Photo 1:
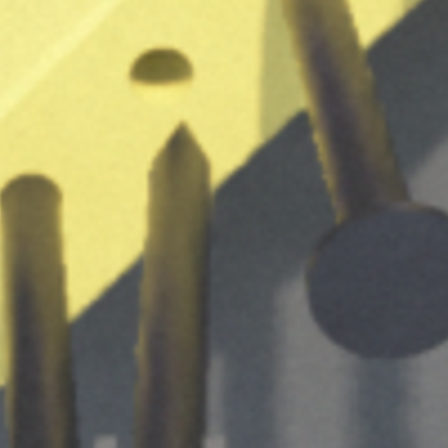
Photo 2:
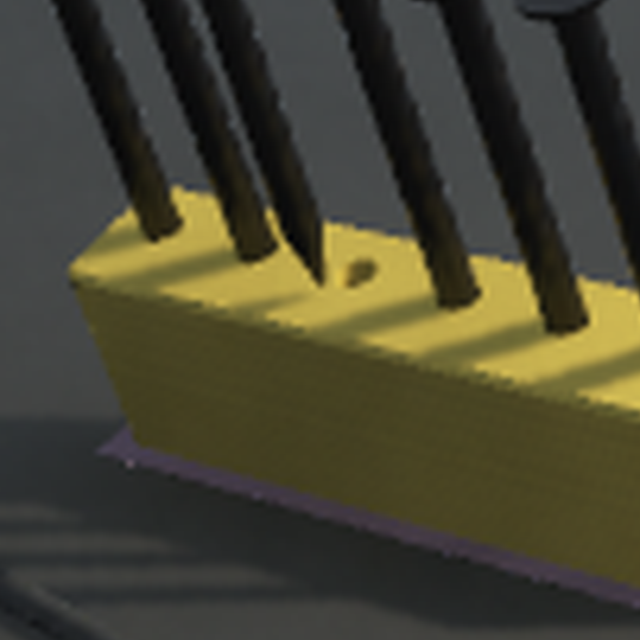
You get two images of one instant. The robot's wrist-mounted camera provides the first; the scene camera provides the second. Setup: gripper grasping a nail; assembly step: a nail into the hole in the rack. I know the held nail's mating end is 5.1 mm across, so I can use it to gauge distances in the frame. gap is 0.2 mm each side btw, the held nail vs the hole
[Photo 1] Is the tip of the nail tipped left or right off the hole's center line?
Right
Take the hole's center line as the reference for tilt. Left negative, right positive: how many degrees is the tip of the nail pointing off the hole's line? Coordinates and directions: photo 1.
5.9°
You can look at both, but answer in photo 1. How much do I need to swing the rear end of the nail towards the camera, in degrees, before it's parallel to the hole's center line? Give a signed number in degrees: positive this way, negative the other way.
-1.1
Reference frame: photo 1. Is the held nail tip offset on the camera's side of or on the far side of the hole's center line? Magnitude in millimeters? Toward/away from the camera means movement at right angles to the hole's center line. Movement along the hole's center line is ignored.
Far side, 4.3 mm
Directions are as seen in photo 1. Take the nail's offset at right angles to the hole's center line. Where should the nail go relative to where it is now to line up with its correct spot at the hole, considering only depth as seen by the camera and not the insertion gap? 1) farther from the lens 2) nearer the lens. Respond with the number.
2
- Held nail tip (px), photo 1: [182, 123]
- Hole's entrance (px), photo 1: [161, 75]
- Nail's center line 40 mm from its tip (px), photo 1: [171, 416]
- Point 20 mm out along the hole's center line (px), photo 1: [182, 205]
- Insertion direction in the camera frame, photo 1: [-0.10, -0.46, 0.88]
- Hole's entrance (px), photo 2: [356, 273]
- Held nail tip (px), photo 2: [322, 285]
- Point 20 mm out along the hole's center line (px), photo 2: [306, 136]
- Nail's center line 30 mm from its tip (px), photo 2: [245, 64]
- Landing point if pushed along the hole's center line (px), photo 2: [324, 291]
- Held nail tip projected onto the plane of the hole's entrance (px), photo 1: [182, 118]
